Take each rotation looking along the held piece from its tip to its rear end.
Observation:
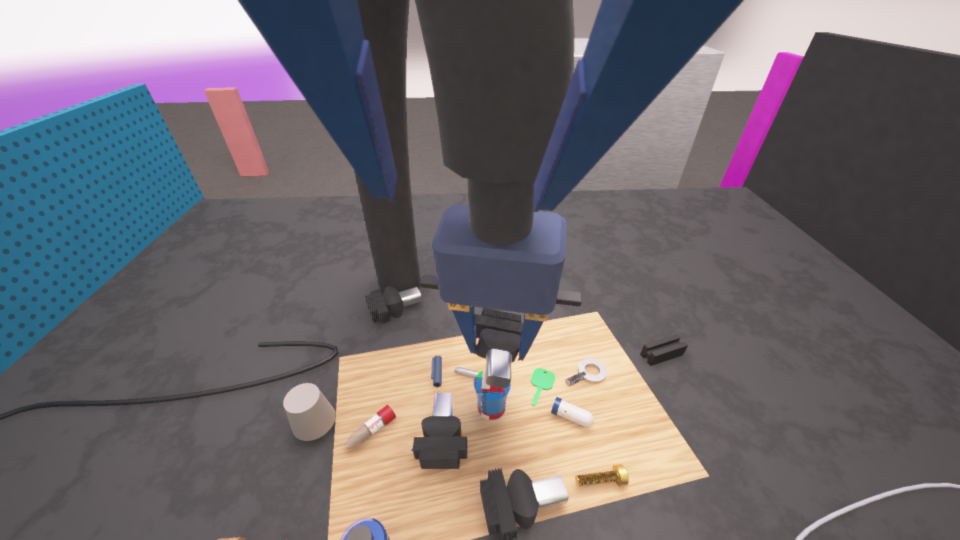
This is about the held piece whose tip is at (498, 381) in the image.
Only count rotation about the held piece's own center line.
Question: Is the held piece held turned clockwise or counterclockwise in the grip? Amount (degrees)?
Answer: Clockwise, 12°
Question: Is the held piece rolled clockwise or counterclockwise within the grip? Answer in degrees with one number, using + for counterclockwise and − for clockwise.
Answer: -12
